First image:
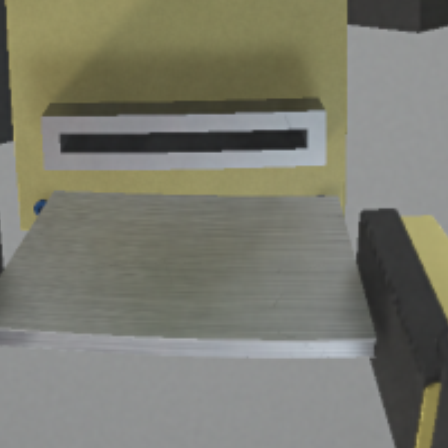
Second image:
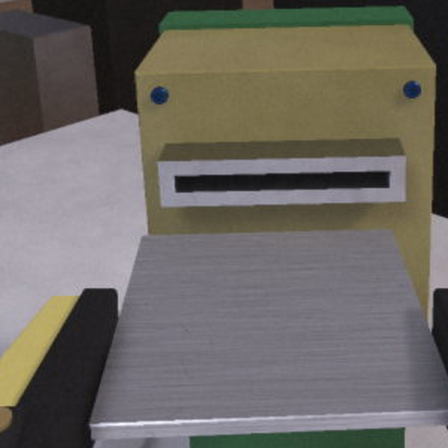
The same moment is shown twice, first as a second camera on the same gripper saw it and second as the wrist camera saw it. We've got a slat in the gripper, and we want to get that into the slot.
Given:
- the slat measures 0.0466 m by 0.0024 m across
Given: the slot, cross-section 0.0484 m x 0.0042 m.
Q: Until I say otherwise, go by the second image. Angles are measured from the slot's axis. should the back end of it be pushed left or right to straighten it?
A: left
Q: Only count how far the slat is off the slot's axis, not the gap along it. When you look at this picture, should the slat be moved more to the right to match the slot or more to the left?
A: right
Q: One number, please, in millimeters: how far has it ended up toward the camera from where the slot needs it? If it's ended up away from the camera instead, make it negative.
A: +1.6 mm
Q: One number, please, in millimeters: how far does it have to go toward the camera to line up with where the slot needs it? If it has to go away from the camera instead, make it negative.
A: -1.6 mm
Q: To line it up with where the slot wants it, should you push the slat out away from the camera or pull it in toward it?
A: Push out
